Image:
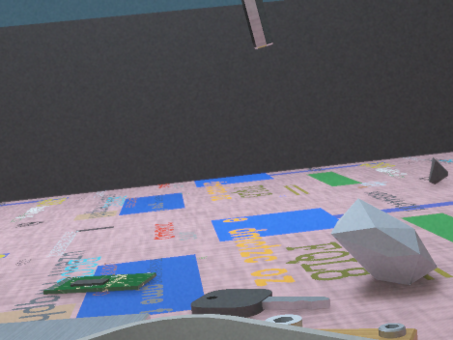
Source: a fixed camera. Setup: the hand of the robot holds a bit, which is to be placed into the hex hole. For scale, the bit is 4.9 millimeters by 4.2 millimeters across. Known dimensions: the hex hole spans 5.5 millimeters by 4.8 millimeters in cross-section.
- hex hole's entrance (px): [283, 319]
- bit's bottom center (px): [264, 46]
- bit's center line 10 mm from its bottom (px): [252, 2]
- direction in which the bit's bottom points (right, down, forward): [0.27, 0.91, 0.30]
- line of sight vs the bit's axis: 89°
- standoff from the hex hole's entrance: 65.8 mm
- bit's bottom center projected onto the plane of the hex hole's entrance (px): [289, 316]
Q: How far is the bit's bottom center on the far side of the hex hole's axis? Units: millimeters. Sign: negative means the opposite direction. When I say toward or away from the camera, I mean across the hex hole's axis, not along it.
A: 2.3
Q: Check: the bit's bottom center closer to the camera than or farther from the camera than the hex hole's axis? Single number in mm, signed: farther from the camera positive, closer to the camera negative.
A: 2.3
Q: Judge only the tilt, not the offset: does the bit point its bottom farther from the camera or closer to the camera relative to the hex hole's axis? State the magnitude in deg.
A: farther, 5°
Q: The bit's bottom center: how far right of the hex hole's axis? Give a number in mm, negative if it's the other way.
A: 1.6
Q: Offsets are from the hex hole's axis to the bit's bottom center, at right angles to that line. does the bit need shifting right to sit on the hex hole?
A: no
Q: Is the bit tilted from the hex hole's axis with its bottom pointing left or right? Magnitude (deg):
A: right, 10°
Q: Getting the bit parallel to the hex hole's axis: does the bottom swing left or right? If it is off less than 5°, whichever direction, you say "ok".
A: left
